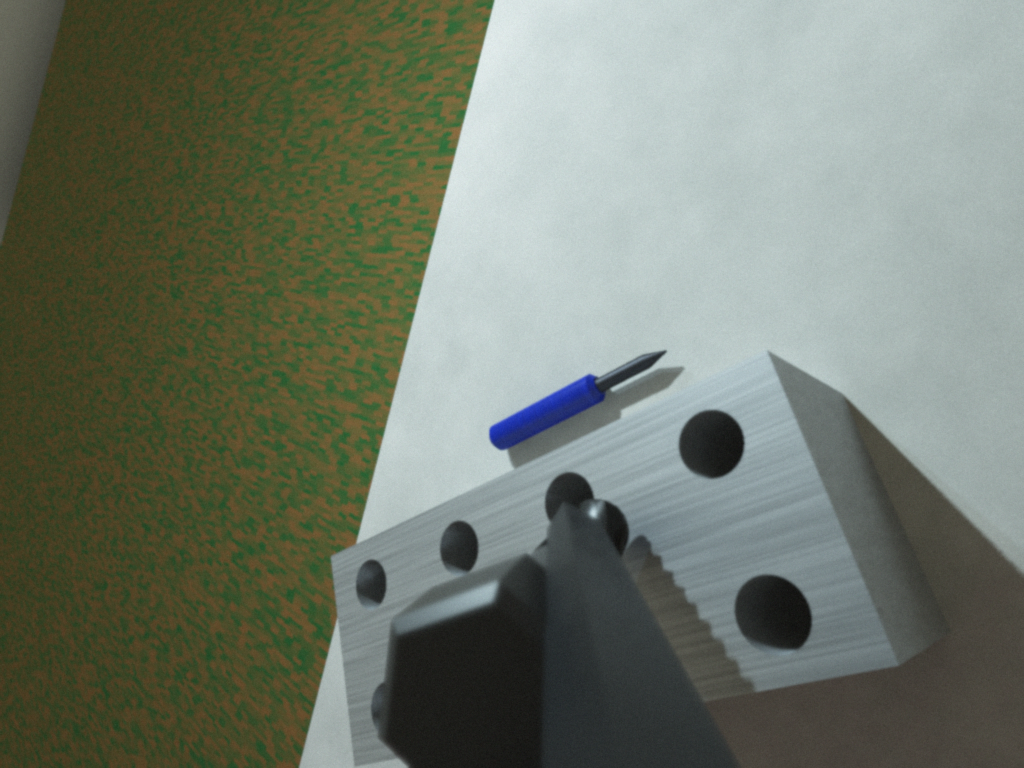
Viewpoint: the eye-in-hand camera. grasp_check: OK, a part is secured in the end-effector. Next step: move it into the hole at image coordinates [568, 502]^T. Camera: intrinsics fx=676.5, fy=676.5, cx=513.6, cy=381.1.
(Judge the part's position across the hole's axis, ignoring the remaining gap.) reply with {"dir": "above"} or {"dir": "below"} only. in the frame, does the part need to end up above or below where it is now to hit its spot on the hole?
{"dir": "above"}

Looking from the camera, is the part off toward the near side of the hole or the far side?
Near side

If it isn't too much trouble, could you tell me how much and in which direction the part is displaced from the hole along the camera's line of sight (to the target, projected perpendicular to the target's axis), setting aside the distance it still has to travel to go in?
14 mm toward the camera

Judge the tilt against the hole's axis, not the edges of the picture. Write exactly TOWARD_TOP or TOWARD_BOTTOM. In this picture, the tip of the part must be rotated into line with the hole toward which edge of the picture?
TOWARD_BOTTOM

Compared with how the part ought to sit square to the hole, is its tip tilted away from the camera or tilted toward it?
Away from the camera

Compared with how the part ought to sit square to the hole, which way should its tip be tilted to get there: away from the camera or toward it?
Toward it

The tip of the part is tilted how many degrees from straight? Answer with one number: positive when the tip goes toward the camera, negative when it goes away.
-25°
